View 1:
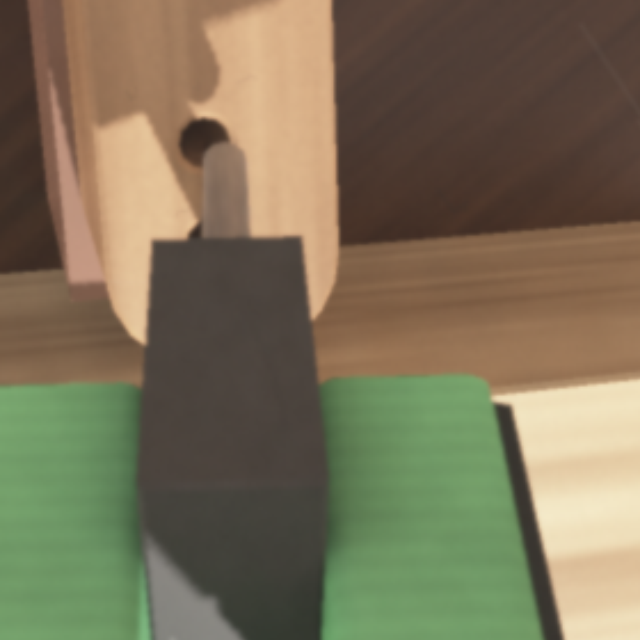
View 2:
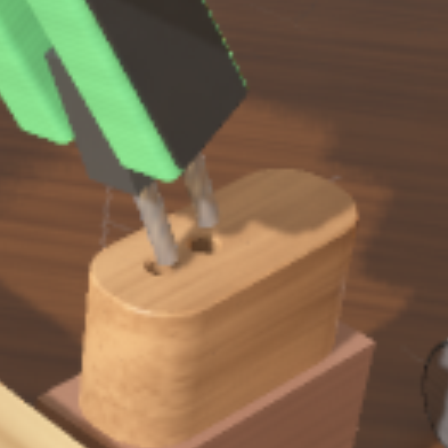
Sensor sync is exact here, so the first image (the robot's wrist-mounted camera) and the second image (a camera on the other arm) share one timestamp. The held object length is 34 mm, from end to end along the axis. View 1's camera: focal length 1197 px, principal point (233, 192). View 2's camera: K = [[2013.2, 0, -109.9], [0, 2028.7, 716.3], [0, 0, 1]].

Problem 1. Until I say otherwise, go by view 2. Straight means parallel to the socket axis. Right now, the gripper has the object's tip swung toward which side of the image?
Right

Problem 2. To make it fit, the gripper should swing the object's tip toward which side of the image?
Left

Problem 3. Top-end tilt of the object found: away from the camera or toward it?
The top end is tilted 7° toward the camera.

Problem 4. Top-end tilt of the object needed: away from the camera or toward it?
The top end needs tilting 7° away from the camera.
